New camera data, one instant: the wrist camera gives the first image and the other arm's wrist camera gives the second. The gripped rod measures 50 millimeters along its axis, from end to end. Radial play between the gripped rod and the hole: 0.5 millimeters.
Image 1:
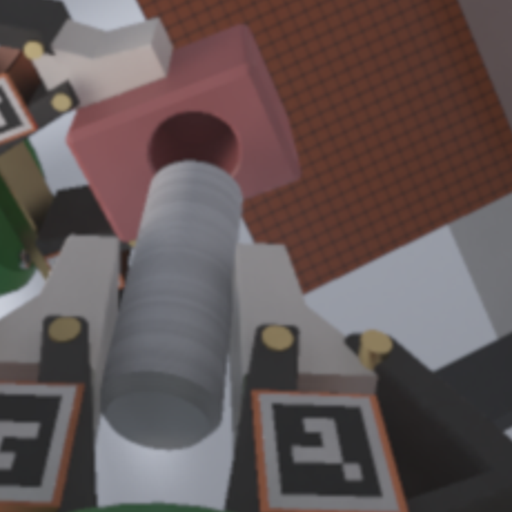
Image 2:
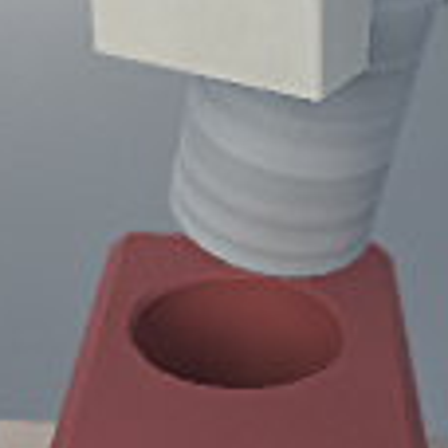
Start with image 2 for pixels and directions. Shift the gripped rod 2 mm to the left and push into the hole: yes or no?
No. Swing the gripped rod's back end 8° to the left and 11° away from the viewer, pivoting on its leading end. Then make that move, and push it straight in.

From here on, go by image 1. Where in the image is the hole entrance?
[194, 153]

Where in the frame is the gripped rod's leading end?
[197, 190]

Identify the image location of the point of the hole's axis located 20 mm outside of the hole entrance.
[193, 202]

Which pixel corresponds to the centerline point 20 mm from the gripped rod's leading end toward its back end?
[184, 264]

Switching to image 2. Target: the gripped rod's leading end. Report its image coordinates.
[268, 223]

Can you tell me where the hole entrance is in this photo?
[239, 323]

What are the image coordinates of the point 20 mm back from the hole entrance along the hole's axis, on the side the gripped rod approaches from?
[248, 145]

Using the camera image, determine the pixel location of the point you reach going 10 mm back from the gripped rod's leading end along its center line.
[288, 142]

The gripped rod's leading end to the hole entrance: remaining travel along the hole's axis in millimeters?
12 mm

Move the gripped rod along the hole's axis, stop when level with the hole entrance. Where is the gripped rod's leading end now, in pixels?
[262, 326]

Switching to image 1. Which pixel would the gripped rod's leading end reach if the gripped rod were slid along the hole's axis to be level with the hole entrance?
[197, 161]
